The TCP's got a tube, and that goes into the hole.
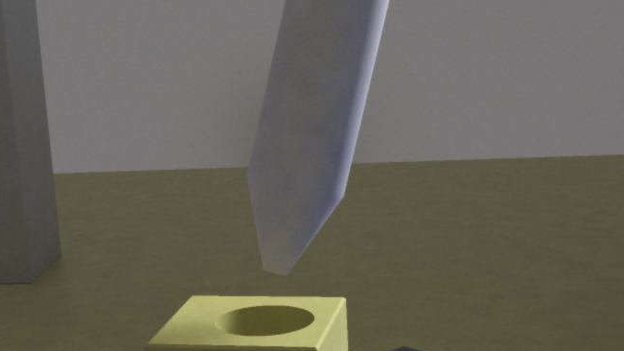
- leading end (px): (275, 271)
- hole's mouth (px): (264, 320)
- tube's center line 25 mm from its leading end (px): (295, 184)
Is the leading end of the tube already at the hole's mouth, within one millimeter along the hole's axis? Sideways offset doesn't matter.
no
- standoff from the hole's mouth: 13.3 mm
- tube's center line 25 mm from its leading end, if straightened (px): (270, 183)
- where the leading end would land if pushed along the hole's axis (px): (277, 317)
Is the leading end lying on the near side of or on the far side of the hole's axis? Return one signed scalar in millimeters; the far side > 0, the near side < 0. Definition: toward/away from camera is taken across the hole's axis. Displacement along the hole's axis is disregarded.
+2.0
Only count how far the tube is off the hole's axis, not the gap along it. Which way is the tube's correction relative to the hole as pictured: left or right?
Left
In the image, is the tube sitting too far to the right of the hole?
Yes
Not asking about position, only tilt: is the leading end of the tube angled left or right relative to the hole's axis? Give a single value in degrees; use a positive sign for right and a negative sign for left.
-16
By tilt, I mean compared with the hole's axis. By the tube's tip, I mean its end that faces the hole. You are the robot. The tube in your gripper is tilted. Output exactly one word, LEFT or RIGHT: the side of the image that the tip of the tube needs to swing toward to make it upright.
RIGHT
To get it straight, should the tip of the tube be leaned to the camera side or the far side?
Lean it 8° to the far side.
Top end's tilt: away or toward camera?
away
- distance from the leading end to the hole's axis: 4.3 mm
